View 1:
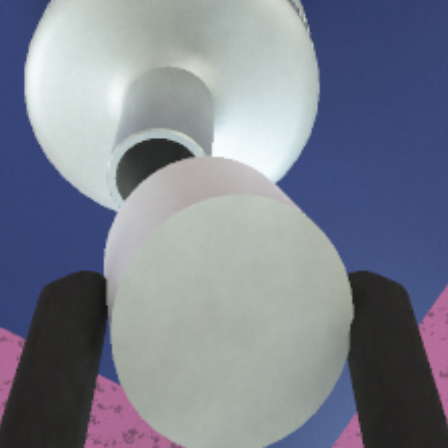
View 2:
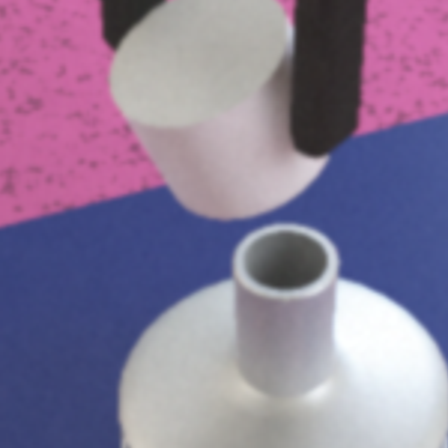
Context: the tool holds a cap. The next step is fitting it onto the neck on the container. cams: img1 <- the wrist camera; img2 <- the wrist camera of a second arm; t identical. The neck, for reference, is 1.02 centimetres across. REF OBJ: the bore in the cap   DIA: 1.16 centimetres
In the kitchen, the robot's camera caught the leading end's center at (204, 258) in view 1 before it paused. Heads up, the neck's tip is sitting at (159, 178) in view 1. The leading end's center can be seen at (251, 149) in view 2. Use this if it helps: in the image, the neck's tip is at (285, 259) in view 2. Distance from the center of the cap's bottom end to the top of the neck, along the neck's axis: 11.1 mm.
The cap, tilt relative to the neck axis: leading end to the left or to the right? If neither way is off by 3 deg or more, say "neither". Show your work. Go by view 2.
Leading end at (251, 149)
10 mm back along its center line: (211, 77)
If it were straight, that would be at (249, 63)
The difference has a component of 37.8 px to the left
At about 11.41 px/mm, that's 37.8 / 11.41 = 3.3 mm
Its tail end leans asin(3.3 / 10) = 19° that way, so its leading end points to the right
Answer: Right
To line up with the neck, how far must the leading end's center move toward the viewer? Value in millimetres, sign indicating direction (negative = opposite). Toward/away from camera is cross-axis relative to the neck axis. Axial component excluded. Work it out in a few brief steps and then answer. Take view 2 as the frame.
View 2: leading end at (251, 149), neck at (285, 259)
View 1: leading end at (204, 258), neck at (159, 178)
Let g be the gap along the axis, d the offset away from view 2's camera, and s the offset to the right in view 2
s ≈ -3.1 mm
In view 2 it looks 10.3 mm out along the axis: 0.71 g + 0.71 d + 0.01 s = 10.3
In view 1 it looks 4.7 mm across the axis (right is positive): 0.74 d - 0.67 s = 4.7
Solving: g = 11.0 mm, d = 3.5 mm
Answer: 3.5
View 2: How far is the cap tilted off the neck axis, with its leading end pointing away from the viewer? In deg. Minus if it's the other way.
7
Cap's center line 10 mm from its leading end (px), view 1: (226, 304)
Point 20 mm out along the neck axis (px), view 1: (137, 328)
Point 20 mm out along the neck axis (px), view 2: (285, 97)
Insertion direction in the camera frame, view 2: [-0.03, 0.71, 0.70]
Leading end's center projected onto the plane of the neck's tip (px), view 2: (253, 235)
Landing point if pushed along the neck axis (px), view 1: (207, 184)
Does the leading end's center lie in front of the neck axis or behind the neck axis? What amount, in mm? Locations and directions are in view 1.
0.3 mm behind
